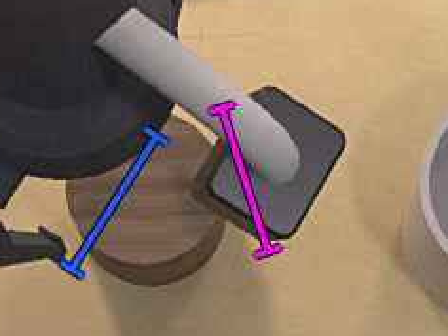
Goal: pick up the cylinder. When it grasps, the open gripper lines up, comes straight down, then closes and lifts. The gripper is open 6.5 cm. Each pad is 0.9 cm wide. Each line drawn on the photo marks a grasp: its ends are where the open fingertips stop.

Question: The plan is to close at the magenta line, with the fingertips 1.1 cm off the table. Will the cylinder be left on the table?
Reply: Yes
